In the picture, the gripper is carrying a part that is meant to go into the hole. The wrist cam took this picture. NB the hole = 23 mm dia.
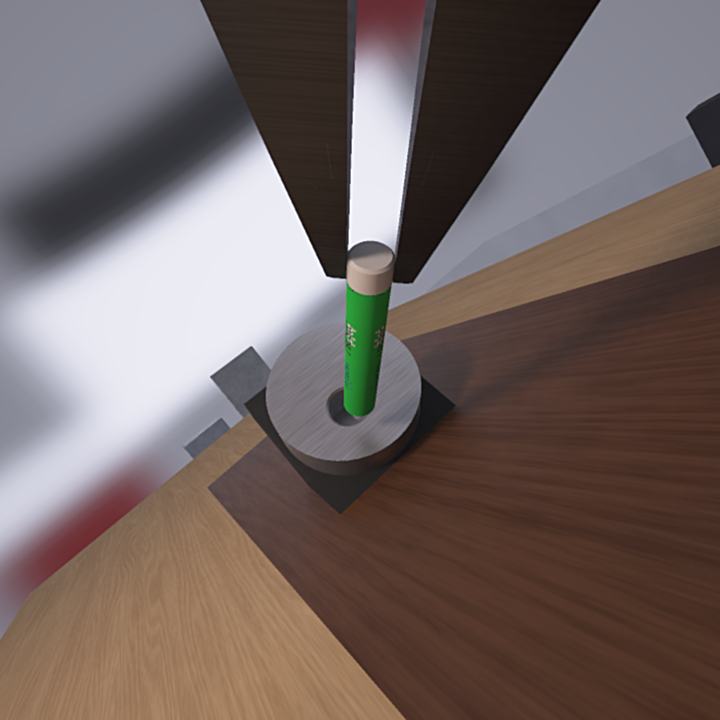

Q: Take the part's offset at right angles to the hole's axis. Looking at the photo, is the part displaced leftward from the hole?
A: No

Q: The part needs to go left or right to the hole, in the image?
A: Left

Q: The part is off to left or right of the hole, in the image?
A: Right

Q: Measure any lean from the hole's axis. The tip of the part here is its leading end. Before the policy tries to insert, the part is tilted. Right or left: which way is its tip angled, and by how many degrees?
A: Left, 7.6 degrees

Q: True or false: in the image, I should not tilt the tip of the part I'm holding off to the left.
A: True

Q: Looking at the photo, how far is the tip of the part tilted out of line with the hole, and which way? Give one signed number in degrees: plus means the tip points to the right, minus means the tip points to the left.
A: -7.6°

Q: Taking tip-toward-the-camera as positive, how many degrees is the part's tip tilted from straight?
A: 2.0 degrees

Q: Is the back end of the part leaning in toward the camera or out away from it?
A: away

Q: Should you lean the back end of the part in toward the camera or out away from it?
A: toward

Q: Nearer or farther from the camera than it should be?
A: nearer

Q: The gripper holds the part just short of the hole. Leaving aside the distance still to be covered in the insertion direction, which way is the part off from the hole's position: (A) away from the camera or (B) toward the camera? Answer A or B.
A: B

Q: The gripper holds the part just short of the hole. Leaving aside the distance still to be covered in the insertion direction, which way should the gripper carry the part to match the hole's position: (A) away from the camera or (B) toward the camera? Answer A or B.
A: A
